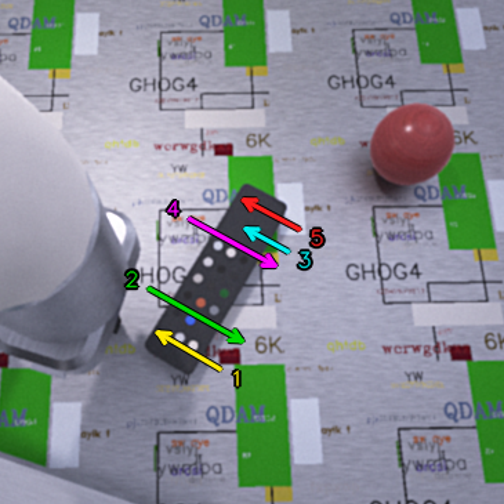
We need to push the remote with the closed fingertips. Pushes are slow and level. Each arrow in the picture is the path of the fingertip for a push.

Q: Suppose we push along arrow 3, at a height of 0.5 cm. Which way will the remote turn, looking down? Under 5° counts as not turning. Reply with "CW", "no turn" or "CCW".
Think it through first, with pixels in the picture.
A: The push goes from [287, 251] to [246, 228].
In the picture, it goes mostly left.
The center of mass is at [218, 276].
The push's line passes above the center of mass.
Pushing left, above the center of mass, turns it counterclockwise.
Answer: CCW
